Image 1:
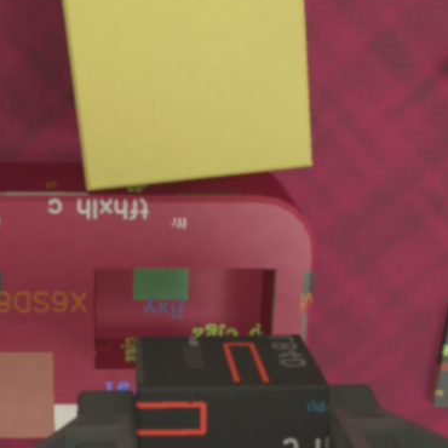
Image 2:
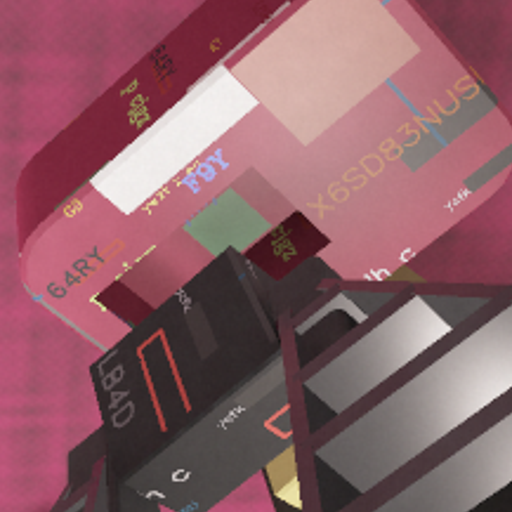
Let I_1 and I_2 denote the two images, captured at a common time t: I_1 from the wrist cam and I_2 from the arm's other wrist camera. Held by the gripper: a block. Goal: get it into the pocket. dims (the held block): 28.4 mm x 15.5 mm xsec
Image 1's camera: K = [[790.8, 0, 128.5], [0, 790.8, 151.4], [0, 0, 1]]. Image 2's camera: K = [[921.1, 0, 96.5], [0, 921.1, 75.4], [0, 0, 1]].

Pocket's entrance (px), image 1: [183, 319]
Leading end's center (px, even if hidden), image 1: [216, 377]
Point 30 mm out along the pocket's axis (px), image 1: [200, 411]
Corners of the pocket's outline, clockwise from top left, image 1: [94, 268], [276, 268], [270, 369], [94, 369]
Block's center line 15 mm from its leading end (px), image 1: [228, 418]
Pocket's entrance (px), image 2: [212, 270]
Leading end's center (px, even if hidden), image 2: [191, 328]
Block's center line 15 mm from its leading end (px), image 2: [222, 407]
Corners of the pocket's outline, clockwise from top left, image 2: [93, 298], [251, 165], [331, 241], [177, 364]
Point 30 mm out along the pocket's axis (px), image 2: [262, 407]
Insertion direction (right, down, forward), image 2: [-0.11, -0.42, 0.90]
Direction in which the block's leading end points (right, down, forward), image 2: [-0.20, -0.48, 0.86]
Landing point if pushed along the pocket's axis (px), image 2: [174, 273]
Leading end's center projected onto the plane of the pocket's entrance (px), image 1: [208, 339]
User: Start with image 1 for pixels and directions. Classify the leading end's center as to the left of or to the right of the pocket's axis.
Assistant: Right
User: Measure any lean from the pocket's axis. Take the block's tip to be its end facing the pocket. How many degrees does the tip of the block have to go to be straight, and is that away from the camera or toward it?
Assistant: 7°, toward the camera
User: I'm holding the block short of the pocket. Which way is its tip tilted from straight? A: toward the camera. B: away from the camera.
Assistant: B
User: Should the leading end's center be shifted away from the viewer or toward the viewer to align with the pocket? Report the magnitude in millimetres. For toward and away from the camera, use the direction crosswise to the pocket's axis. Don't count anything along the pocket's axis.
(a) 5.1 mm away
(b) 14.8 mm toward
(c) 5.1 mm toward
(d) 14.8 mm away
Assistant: c
